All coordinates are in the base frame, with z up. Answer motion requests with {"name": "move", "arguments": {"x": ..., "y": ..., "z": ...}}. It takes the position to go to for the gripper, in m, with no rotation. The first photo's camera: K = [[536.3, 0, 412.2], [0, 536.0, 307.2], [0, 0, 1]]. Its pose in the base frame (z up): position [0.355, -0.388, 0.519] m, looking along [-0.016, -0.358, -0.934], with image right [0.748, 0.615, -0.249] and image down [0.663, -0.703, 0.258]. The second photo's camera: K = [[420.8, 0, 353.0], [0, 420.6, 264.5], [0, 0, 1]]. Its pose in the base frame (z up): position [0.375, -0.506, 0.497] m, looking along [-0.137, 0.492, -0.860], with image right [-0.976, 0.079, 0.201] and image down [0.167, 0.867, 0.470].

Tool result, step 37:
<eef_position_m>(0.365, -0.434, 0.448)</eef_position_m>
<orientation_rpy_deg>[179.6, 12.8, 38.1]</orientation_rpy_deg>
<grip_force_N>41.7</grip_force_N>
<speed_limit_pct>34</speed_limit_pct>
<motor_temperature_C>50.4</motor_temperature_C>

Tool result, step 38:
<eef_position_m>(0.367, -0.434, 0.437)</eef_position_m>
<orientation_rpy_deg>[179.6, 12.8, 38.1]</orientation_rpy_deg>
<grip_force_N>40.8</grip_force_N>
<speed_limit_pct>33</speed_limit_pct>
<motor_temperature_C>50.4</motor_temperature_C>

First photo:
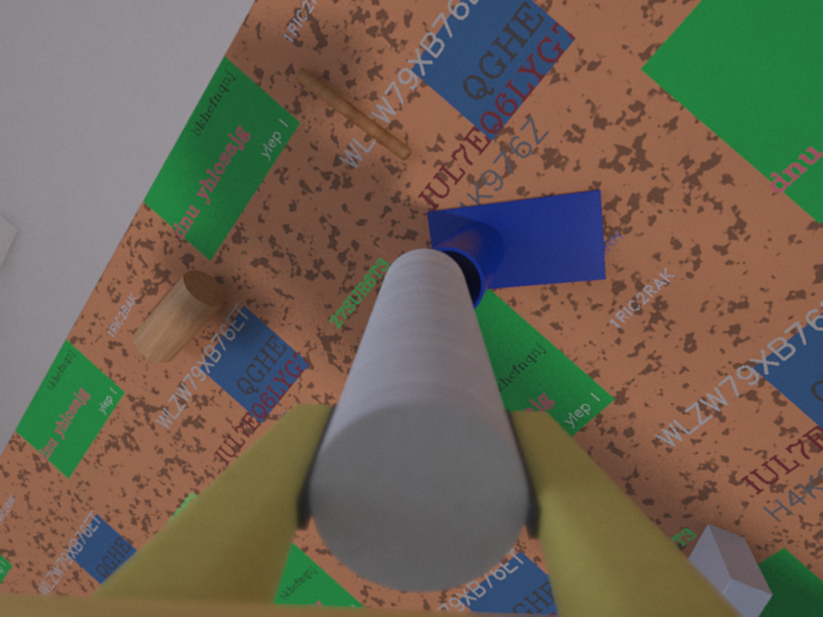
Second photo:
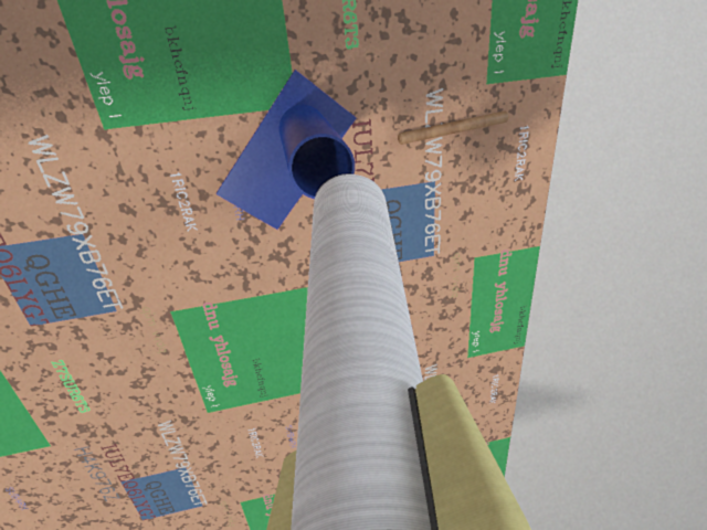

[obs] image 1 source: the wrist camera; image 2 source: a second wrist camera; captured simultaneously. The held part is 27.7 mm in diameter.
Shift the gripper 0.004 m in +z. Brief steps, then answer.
Now at (0.367, -0.434, 0.437)
Move by (0.000, 0.000, 0.004)
x: 0.367 + 0.000 = 0.367
y: -0.434 + 0.000 = -0.434
z: 0.437 + 0.004 = 0.441
Final answer: {"name": "move", "arguments": {"x": 0.367, "y": -0.434, "z": 0.441}}
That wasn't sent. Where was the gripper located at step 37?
(0.365, -0.434, 0.448)
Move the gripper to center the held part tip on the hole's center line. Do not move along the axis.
{"name": "move", "arguments": {"x": 0.372, "y": -0.439, "z": 0.437}}
